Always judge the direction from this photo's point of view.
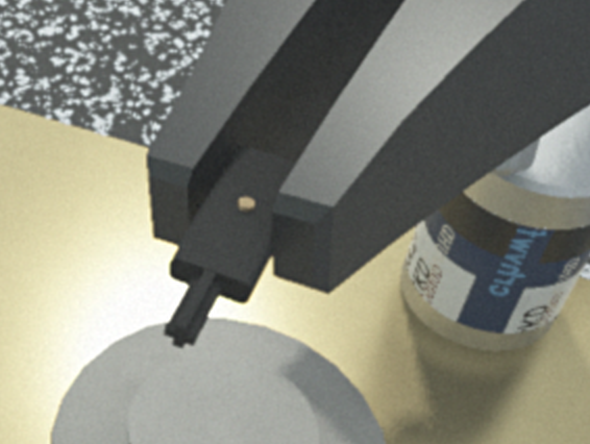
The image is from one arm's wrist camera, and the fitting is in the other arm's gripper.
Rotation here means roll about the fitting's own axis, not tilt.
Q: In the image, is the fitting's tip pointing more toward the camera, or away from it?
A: toward
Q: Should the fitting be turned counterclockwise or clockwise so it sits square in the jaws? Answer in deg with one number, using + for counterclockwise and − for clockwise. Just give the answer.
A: +10
